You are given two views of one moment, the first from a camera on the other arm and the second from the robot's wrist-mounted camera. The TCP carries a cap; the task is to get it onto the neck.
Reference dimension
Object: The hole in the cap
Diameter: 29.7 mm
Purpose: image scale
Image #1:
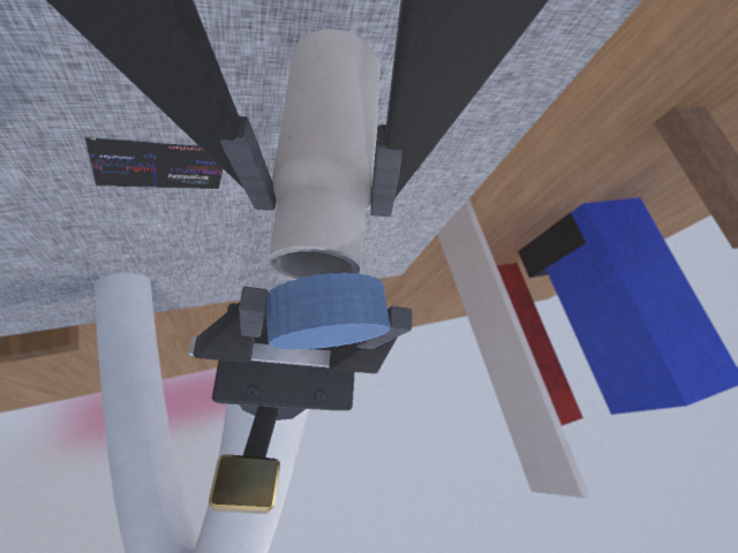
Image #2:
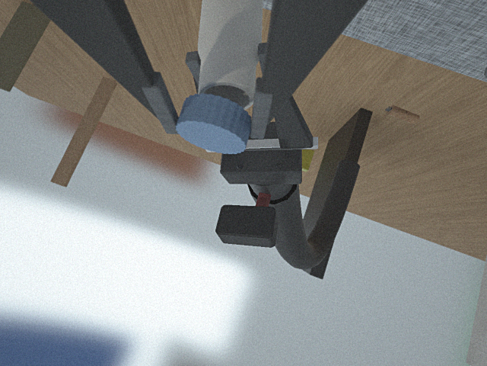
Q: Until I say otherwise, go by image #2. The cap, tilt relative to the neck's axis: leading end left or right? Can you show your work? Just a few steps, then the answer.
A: Leading end at [218, 114]
10 mm back along its center line: [213, 132]
If it were straight, that would be at [216, 133]
The difference has a component of 3.9 px left
At about 2.06 px/mm, that's 3.9 / 2.06 = 1.9 mm
Its back end leans asin(1.9 / 10) = 11° that way, so its leading end points right
=> Right
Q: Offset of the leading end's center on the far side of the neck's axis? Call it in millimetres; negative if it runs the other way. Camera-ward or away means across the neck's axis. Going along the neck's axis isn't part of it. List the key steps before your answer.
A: Image #2: leading end at [218, 114], neck at [226, 99]
Image #1: leading end at [325, 292], neck at [315, 267]
Let g be the gap along the axis, d the offset away from image #2's camera, and s the offset to the right in image #2
s ≈ -3.5 mm
In image #2 it looks 7.7 mm out along the axis: 0.85 g + 0.52 d + 0.01 s = 7.7
In image #1 it looks 7.3 mm out along the axis: 0.93 g - 0.36 d - 0.08 s = 7.3
Solving: g = 8.1 mm, d = 1.6 mm
=> +1.6
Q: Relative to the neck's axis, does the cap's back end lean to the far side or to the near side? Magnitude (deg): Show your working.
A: Leading end at [218, 114]
10 mm back along its center line: [213, 132]
If it were straight, that would be at [216, 133]
The difference has a component of 0.2 px to the far side
At about 0.86 px/mm, that's 0.2 / 0.86 = 0.2 mm
Its back end leans asin(0.2 / 10) = 1° that way, so its leading end points to the near side
=> Far side, 1°
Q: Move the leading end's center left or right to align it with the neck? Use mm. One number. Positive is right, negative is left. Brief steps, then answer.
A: Leading end at [218, 114], neck at [226, 99]
Gap along the axis ≈ 8.1 mm
Pushed straight on, it lands at [219, 100]
Its miss has a component of 7.0 px left
Scale that way ≈ 2.0 px/mm
Offset = 7.0 / 2.0 = 3.5 mm
=> +3.5
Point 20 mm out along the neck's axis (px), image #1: [308, 331]
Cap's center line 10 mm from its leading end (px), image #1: [329, 325]
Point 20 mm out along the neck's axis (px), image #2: [223, 136]
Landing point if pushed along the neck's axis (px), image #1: [327, 267]
